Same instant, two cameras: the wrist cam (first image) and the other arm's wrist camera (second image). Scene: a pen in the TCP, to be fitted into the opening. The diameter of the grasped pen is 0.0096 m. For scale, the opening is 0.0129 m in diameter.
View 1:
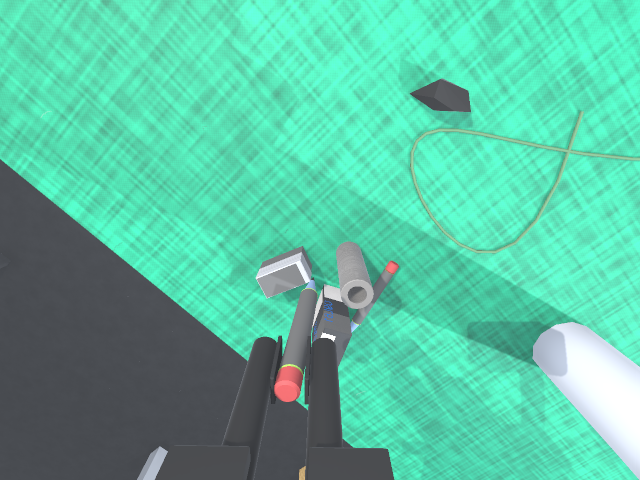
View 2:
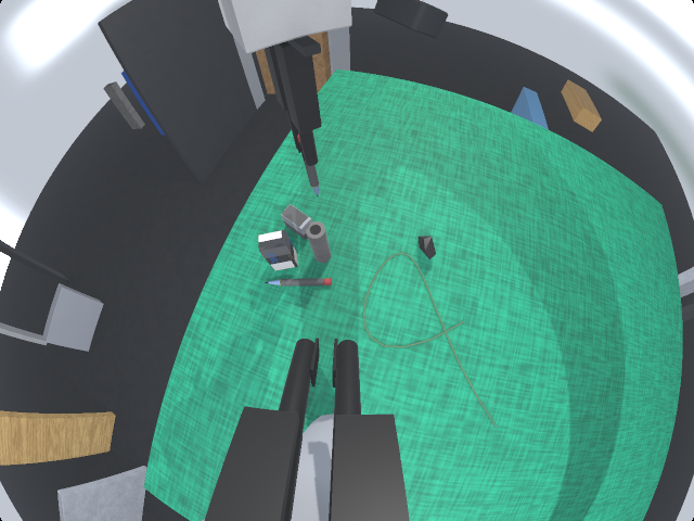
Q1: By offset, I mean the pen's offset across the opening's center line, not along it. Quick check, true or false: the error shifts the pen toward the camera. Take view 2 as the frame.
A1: False
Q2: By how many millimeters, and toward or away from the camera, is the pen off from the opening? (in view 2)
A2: 33 mm away from the camera.
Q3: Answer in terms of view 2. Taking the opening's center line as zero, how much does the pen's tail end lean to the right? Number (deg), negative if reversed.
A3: -1
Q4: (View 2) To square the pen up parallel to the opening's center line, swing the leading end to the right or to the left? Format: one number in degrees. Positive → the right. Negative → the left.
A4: -1
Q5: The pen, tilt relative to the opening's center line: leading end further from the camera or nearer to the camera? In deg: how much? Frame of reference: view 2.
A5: Nearer, 4°
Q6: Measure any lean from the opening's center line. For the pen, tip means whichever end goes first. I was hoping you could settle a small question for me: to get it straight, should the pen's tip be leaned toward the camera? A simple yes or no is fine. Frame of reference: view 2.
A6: No
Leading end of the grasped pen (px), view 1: (313, 277)
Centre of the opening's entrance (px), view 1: (357, 294)
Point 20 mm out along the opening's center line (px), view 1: (360, 311)
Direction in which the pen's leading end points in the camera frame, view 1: [0.08, -0.34, 0.94]
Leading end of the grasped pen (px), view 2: (318, 197)
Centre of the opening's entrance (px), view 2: (315, 229)
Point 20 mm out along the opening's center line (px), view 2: (312, 220)
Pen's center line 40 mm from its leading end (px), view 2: (311, 172)
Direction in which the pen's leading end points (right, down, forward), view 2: [0.07, 0.43, 0.90]
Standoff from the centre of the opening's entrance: 13 mm
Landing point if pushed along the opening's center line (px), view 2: (319, 203)
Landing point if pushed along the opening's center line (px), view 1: (313, 268)
